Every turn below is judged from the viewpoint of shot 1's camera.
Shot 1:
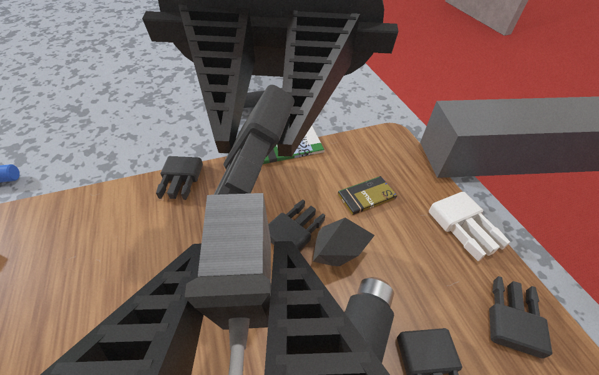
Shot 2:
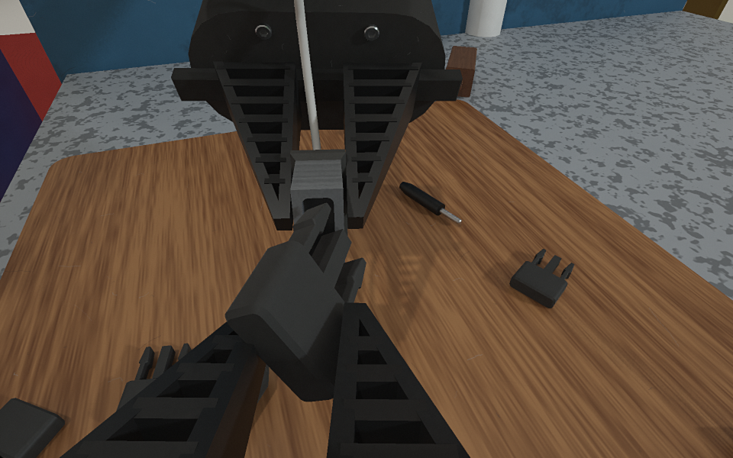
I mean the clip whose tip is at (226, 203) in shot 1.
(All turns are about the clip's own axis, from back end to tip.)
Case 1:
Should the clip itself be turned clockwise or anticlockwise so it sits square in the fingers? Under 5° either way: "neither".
anticlockwise
